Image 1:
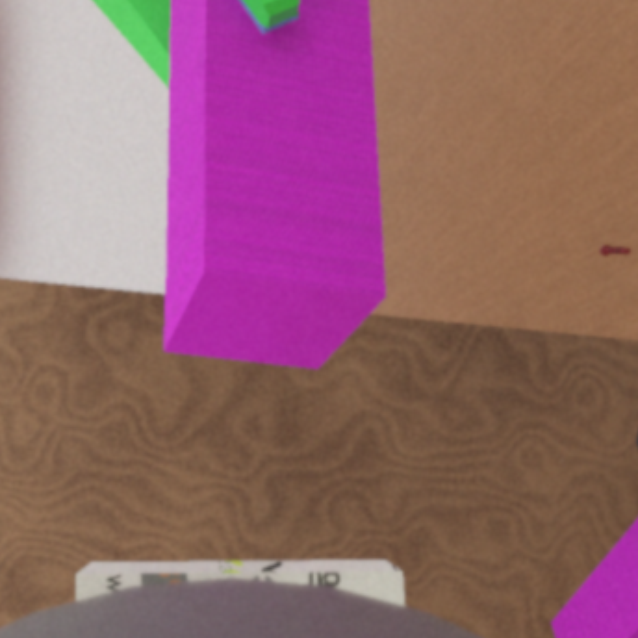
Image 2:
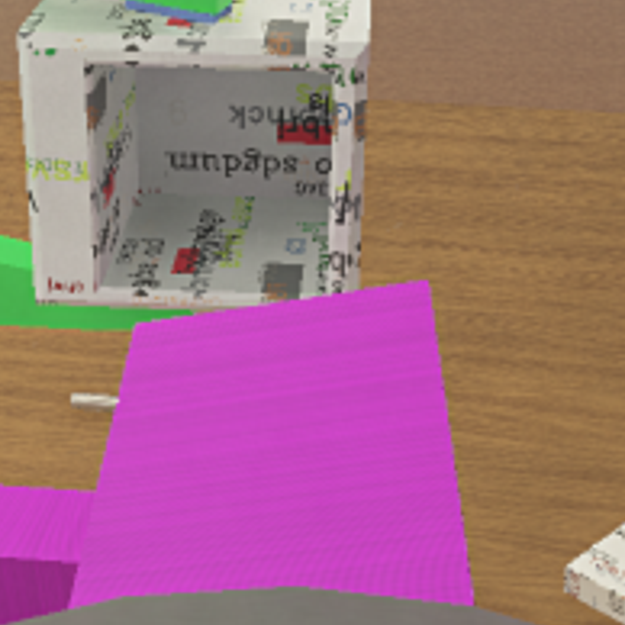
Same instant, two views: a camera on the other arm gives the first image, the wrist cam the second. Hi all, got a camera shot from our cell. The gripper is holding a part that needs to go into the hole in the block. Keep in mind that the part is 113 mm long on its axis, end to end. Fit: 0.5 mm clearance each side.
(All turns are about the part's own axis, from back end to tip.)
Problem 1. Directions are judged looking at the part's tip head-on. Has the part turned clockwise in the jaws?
Yes
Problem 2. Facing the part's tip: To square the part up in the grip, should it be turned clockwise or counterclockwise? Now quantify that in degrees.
11° counterclockwise
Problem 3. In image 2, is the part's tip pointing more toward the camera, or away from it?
Away
